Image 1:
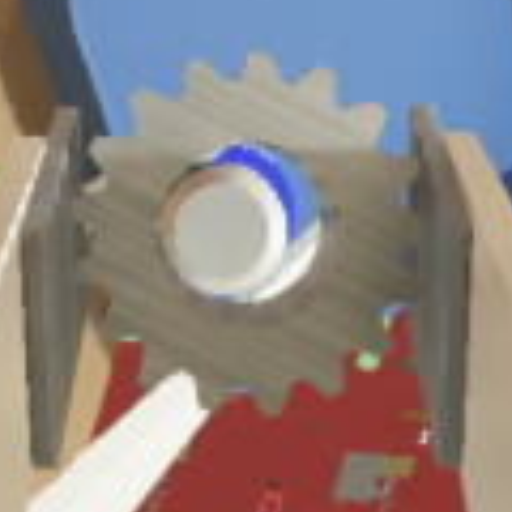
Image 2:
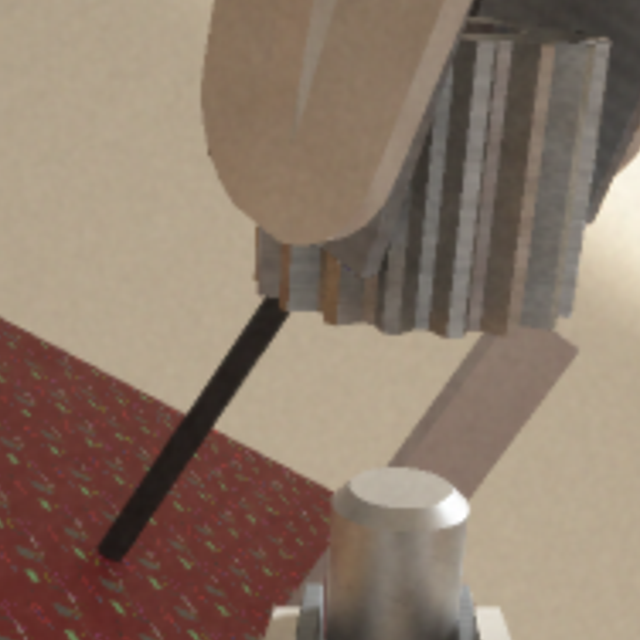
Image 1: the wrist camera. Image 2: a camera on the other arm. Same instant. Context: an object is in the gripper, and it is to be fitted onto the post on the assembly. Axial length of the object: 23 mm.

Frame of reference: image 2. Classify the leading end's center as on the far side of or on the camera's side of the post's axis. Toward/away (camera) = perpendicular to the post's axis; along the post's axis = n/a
far side
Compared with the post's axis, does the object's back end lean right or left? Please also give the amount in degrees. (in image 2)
1° right
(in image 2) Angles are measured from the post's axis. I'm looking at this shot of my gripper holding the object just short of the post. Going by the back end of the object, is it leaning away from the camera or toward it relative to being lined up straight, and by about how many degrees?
Away from the camera, 2°
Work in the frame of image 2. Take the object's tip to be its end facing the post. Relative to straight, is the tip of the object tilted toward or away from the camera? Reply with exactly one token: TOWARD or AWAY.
TOWARD
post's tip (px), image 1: (222,231)
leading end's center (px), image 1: (240,222)
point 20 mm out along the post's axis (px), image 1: (219,241)
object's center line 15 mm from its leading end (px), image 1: (246,229)
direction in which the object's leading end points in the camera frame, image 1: [-0.03, -0.01, 1.00]
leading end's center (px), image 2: (413,293)
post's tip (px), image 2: (400,487)
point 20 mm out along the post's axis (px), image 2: (414,287)
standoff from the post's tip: 18.7 mm
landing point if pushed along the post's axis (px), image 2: (401,477)
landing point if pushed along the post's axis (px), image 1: (240,215)
